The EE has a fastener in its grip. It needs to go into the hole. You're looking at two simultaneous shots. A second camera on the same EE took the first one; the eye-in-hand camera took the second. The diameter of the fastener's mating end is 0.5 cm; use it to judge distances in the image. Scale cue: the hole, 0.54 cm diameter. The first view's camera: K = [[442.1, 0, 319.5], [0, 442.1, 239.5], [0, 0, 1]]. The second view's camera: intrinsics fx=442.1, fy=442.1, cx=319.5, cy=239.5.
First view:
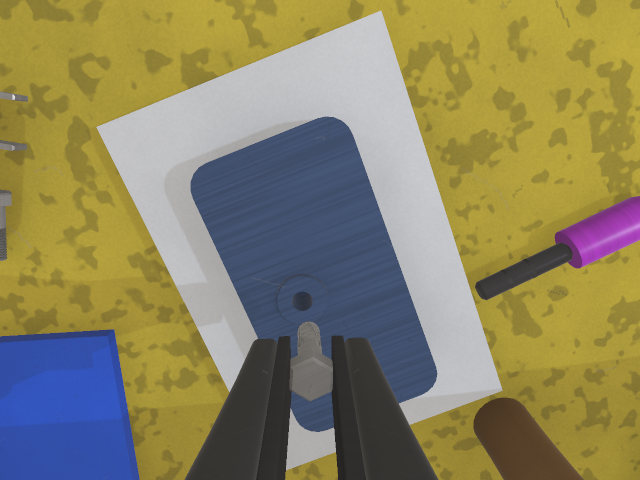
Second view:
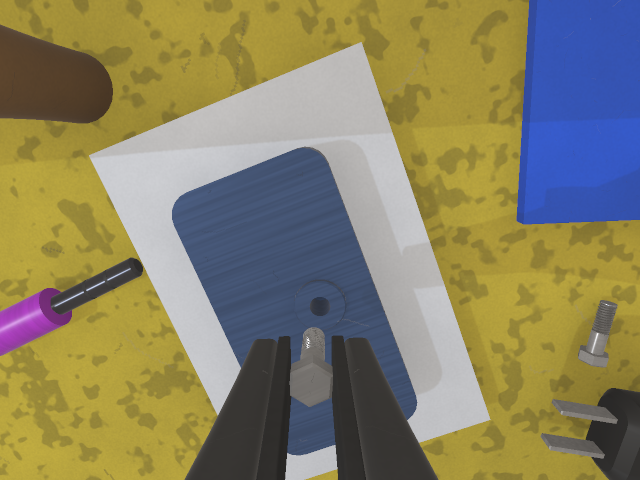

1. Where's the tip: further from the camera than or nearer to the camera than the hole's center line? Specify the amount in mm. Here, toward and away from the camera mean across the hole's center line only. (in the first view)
0 mm
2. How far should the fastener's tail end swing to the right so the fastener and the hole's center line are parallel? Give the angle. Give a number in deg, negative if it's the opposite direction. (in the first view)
0
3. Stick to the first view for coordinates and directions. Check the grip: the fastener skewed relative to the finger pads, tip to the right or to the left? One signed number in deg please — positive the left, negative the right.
+2
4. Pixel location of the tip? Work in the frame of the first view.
[308, 331]
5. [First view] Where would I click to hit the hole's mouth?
[302, 301]
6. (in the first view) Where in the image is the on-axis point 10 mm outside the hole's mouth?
[302, 316]
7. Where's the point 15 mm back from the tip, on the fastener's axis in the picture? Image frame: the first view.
[310, 365]
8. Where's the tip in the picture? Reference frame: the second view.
[313, 336]
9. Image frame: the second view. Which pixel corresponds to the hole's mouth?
[320, 306]
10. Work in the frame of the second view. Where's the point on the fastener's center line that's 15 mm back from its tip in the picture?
[311, 371]
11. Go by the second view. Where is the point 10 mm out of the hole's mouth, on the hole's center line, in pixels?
[319, 322]
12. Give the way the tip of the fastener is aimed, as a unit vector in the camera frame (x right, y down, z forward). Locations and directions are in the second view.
[0.01, -0.23, 0.97]
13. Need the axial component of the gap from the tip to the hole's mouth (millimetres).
18
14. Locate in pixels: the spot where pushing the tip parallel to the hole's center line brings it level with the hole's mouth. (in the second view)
[315, 306]
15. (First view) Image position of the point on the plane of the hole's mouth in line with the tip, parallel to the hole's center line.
[306, 301]
